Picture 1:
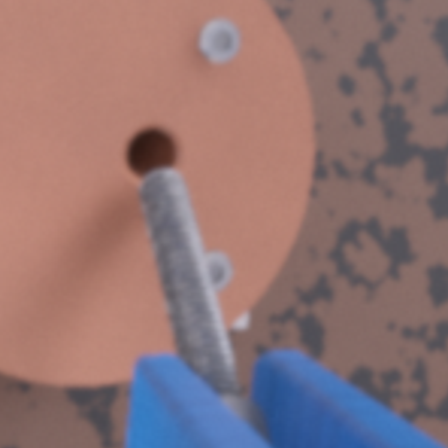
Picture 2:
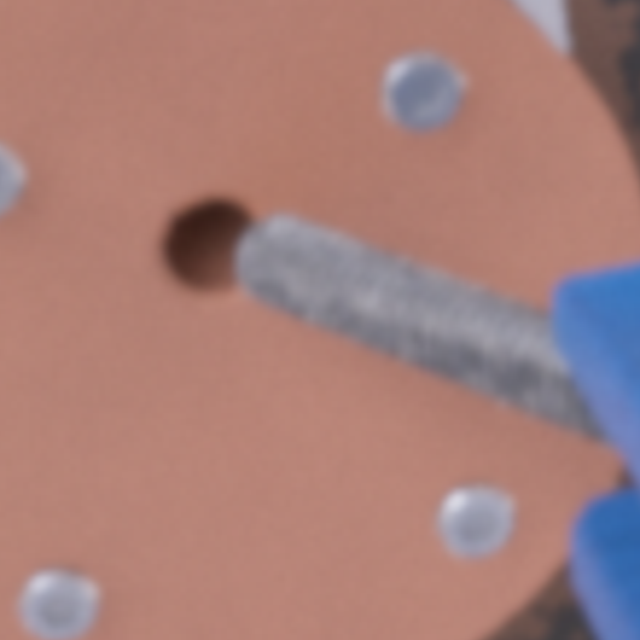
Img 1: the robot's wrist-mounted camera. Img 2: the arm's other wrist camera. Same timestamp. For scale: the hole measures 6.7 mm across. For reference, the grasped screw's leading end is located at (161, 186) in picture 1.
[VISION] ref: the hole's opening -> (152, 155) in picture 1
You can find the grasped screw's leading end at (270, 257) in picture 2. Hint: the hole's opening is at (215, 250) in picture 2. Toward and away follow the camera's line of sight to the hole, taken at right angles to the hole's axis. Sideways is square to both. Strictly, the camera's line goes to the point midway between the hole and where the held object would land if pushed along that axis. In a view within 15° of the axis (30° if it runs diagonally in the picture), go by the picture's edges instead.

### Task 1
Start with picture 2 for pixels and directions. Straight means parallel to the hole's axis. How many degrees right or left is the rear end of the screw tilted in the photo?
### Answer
28.1° right.
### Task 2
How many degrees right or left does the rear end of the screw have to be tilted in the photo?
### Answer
28.1° left.
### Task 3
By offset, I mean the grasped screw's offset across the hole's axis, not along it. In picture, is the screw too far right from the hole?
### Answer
Yes
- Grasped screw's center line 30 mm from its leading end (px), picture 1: (208, 374)
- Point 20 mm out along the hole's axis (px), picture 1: (200, 189)
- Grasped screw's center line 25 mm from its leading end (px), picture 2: (546, 365)
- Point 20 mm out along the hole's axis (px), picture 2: (265, 371)
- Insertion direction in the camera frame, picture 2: [0.03, -0.27, 0.96]
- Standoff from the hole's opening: 3.5 mm
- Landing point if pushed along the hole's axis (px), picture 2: (261, 237)
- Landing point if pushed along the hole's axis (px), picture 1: (153, 180)
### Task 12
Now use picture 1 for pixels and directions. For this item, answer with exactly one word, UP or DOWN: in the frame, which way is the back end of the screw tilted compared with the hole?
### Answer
DOWN
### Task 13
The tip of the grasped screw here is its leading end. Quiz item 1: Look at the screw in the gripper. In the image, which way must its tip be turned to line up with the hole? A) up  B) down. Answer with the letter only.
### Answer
B
